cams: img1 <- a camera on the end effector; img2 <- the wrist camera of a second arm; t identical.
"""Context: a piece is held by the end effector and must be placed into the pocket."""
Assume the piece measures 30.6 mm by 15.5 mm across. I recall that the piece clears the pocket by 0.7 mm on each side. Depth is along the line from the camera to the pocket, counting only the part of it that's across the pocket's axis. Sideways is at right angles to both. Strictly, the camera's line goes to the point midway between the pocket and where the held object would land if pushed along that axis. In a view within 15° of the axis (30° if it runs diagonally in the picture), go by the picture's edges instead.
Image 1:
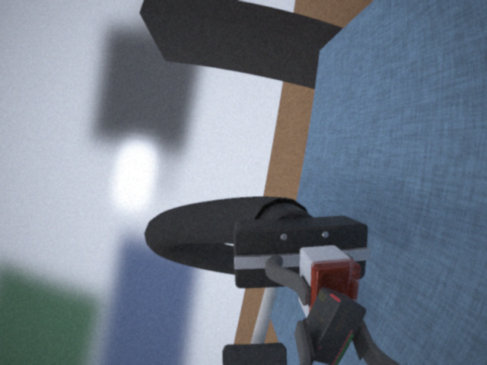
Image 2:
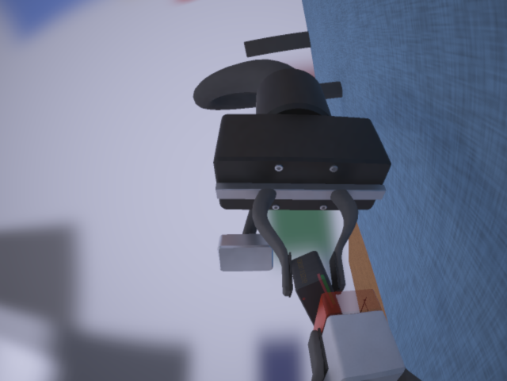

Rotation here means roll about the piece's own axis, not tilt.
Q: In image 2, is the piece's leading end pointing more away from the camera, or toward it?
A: Toward
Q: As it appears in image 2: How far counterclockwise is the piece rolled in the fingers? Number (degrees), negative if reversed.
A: 26
